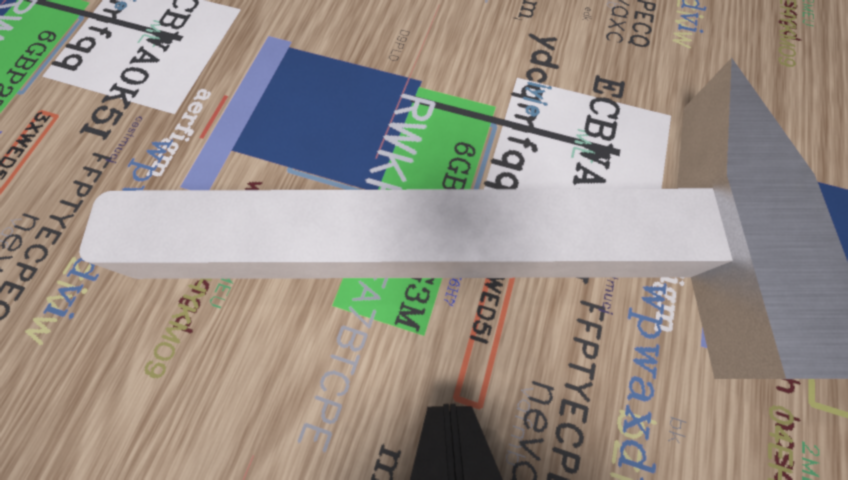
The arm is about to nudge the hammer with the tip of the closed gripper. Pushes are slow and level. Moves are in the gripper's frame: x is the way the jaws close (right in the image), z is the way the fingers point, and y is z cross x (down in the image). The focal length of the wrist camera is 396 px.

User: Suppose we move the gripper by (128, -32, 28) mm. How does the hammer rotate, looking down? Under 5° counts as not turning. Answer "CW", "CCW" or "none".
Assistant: CCW

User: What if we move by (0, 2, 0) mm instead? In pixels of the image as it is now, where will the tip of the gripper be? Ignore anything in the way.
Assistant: (449, 422)

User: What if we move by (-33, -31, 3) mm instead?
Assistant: (345, 336)
